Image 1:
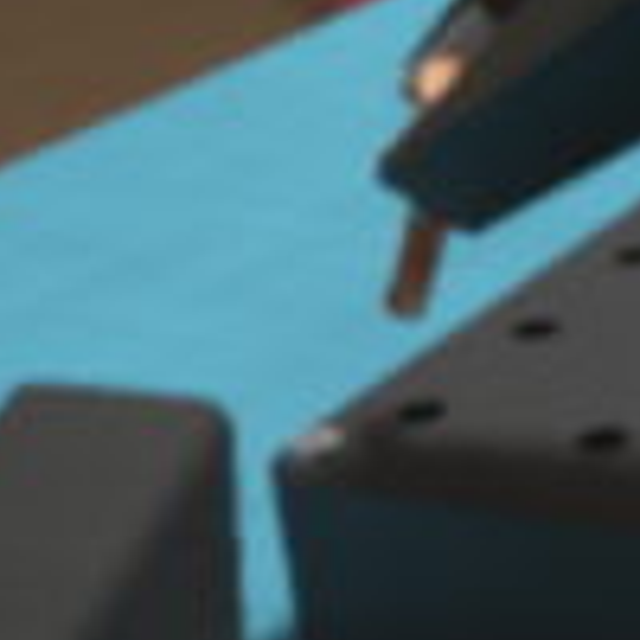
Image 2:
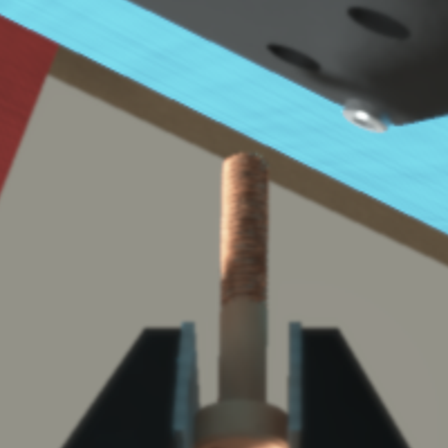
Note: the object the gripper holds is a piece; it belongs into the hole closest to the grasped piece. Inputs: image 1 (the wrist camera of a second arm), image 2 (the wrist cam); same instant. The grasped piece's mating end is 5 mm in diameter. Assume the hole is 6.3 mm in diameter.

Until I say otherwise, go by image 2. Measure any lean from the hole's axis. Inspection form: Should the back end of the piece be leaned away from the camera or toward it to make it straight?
The back end should be leaned 27° away from the camera.
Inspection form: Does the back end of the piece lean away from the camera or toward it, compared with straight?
The back end leans 27° toward the camera.
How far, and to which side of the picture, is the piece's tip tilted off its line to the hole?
17° to the left
